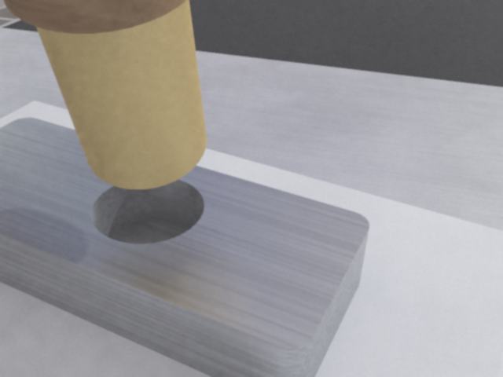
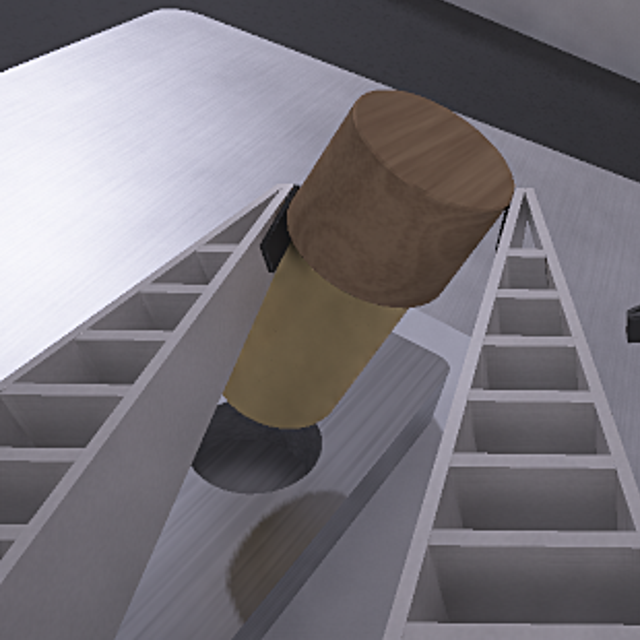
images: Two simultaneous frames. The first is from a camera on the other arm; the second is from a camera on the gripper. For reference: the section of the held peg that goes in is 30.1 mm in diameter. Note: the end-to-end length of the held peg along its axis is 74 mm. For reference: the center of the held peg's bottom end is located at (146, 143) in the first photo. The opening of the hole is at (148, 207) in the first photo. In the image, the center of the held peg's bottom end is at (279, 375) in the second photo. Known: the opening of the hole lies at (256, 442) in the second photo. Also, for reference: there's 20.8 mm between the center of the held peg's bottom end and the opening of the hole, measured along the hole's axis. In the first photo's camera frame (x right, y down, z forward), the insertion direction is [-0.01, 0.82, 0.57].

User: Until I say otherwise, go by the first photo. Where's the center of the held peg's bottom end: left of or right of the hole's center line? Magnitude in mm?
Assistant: 1 mm right
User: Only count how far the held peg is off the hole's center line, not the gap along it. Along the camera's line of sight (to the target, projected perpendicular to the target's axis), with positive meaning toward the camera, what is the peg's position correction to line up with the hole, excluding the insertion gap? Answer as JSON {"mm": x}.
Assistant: {"mm": -1}
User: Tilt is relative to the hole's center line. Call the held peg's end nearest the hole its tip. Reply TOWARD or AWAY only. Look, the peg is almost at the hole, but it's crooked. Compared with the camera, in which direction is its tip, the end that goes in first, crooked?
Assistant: AWAY
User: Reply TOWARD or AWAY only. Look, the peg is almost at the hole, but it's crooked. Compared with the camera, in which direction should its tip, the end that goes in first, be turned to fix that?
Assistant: TOWARD
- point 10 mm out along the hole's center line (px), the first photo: (144, 176)
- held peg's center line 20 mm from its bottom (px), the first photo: (131, 80)
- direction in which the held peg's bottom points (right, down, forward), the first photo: [0.03, 0.64, 0.76]
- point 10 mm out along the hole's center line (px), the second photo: (264, 413)
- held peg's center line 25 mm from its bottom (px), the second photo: (328, 304)
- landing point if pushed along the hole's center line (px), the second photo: (263, 437)
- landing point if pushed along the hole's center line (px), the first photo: (154, 209)
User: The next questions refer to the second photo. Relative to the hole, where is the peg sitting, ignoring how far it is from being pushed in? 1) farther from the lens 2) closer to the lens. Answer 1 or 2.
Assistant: 1
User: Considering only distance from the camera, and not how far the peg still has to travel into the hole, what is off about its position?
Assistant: It is too far from the camera
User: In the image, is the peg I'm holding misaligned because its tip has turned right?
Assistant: No
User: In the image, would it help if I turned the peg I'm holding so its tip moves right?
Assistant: Yes
